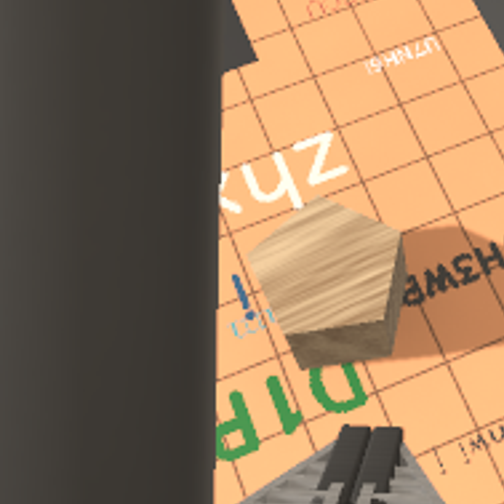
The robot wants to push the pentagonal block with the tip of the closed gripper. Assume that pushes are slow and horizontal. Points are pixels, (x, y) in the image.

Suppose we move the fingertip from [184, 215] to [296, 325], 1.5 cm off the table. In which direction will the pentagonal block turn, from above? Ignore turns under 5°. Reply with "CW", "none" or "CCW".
CCW
